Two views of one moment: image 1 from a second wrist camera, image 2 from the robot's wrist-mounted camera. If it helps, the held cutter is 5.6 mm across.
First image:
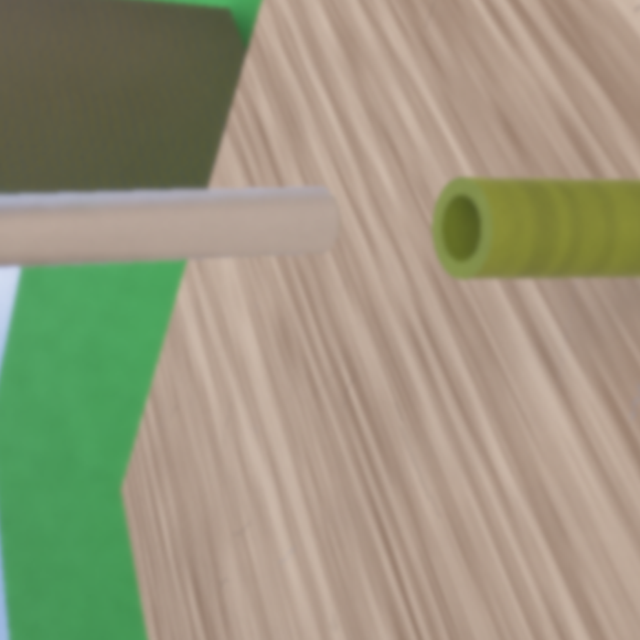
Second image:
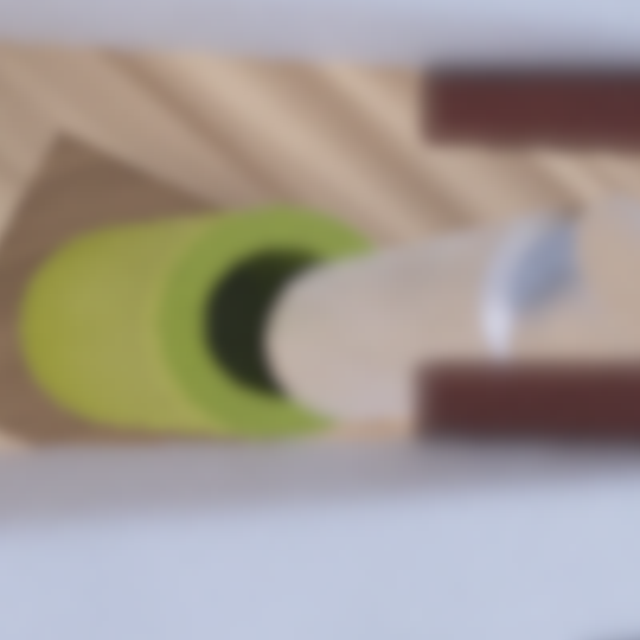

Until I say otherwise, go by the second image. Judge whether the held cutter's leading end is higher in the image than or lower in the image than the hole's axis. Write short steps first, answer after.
Leading end at (350, 341), hole at (282, 322)
Gap along the axis ≈ 12.9 mm
Pushed straight in, it lands at (278, 341)
Its miss has a component of 18.7 px toward the bottom of the picture
Scale that way ≈ 26.65 px/mm
Offset = 18.7 / 26.65 = 0.7 mm
Answer: Lower

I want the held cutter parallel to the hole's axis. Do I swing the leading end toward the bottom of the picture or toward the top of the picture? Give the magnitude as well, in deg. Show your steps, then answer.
Leading end at (350, 341)
30 mm back along its center line: (562, 303)
If it were straight, that would be at (562, 340)
The difference has a component of 36.7 px toward the top of the picture
At about 34.05 px/mm, that's 36.7 / 34.05 = 1.1 mm
Its back end leans asin(1.1 / 30) = 2° that way, so its leading end points toward the bottom of the picture
Answer: Up, 2 degrees
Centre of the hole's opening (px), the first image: (461, 228)
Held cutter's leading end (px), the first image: (327, 219)
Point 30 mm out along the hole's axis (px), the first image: (134, 227)
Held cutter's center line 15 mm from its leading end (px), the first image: (159, 225)
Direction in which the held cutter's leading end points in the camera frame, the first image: [0.95, -0.03, 0.32]
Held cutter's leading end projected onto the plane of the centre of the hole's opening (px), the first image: (461, 219)

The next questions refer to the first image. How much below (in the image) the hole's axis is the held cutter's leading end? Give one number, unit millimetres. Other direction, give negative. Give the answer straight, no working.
-0.7

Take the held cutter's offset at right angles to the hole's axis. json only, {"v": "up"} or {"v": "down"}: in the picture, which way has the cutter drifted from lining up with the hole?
{"v": "up"}
